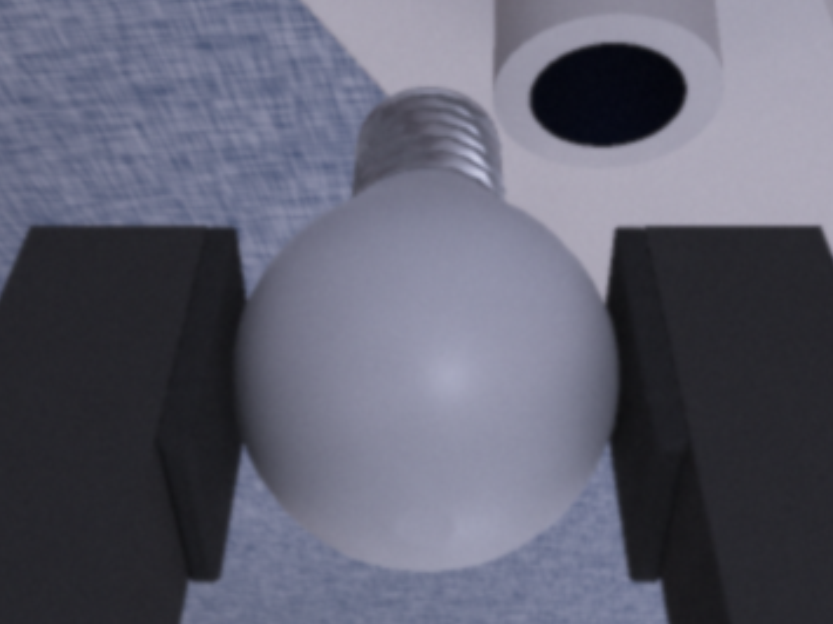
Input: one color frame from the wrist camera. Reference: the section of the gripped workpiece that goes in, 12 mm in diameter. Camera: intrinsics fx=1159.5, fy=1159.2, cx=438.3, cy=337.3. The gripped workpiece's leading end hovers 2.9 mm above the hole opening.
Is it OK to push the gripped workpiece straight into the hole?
No. Tilt the gripped workpiece's rear end 3 degrees left and 18 degrees farther from the camera, pivoting on its leading end. Shift the gripped workpiece 14.3 mm right and 2.3 mm closer to the camera. Then push it straight in.
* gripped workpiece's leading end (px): (428, 147)
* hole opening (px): (607, 97)
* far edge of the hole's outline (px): (602, 147)
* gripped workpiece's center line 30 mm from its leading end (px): (425, 415)
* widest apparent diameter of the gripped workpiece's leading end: 142 px
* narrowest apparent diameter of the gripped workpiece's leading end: 120 px
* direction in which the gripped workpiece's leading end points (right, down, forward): [0.00, -0.67, 0.74]
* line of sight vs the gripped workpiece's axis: 33 degrees
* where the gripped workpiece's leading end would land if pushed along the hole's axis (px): (429, 119)
